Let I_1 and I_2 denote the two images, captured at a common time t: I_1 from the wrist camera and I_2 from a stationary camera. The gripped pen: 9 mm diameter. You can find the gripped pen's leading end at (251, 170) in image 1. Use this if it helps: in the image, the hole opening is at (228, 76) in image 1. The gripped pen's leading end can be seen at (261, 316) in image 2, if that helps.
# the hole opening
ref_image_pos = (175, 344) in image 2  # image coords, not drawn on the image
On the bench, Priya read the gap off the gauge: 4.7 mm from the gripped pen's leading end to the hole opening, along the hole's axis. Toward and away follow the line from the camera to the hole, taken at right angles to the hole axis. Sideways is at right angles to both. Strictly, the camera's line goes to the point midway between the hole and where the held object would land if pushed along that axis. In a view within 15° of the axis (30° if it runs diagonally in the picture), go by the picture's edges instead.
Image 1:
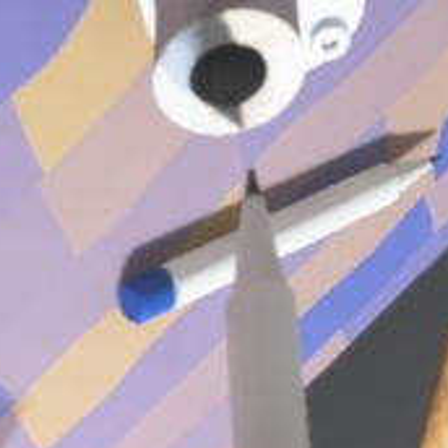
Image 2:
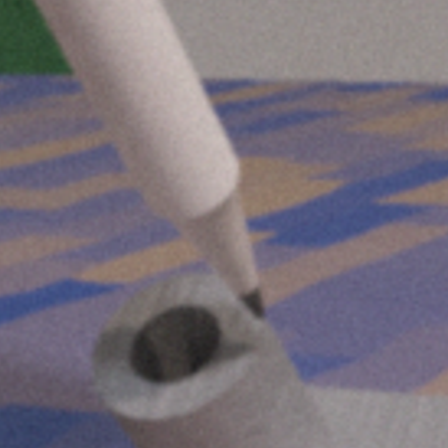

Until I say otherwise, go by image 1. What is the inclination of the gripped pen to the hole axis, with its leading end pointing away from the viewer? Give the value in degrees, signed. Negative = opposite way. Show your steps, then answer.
If it were straight, the gripped pen would be seen about 48° from end-on
It's seen about 51° from end-on
Its rear end leans 51 - 48 = 3° away from the viewer, so its leading end points toward the viewer
Final answer: -3

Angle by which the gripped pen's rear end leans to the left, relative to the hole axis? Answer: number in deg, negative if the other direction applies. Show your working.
Leading end at (251, 170)
30 mm back along its center line: (264, 373)
If it were straight, that would be at (262, 368)
The difference has a component of 2.8 px to the right
At about 8.34 px/mm, that's 2.8 / 8.34 = 0.3 mm
Its rear end leans asin(0.3 / 30) = 1° that way, so its leading end points to the left
Final answer: -1

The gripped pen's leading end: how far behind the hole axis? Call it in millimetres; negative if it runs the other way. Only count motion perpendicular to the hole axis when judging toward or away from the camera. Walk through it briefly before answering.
Image 1: leading end at (251, 170), hole at (228, 76)
Image 2: leading end at (261, 316), hole at (175, 344)
Let g be the gap along the axis, d the offset away from image 1's camera, and s the offset to the right in image 1
s ≈ 2.2 mm
In image 1 it looks 11.2 mm out along the axis: 0.69 g + 0.72 d - 0.01 s = 11.2
In image 2 it looks -2.1 mm out along the axis: 0.7 g - 0.57 d + 0.42 s = -2.1
Solving: g = 4.7 mm, d = 11.1 mm
Final answer: 11.1
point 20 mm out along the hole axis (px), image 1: (234, 210)
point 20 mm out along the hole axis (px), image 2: (92, 215)
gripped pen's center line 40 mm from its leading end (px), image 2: (109, 21)
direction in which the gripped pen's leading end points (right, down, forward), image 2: [0.23, 0.55, 0.80]
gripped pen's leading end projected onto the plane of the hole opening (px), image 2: (278, 345)
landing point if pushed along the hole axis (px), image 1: (249, 141)

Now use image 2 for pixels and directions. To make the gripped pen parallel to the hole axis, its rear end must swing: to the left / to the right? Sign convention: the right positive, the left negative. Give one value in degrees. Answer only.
-2

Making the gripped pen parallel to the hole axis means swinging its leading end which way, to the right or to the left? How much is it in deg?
right, 2°
